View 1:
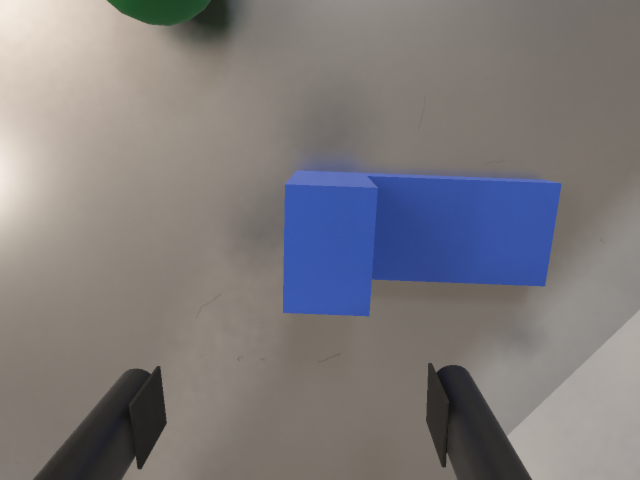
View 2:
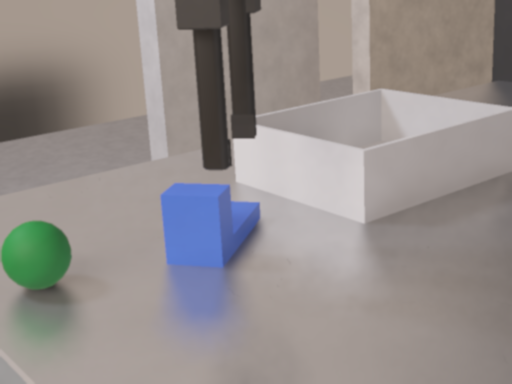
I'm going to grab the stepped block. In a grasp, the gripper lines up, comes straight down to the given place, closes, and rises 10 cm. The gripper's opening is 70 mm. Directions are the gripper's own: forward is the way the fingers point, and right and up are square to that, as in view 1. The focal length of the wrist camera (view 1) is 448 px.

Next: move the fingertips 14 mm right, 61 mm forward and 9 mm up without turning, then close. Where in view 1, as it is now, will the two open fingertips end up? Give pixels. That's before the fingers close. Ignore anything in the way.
[251, 285] and [429, 282]

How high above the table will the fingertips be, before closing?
21 mm

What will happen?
It's held firmly, and lifts cleanly.
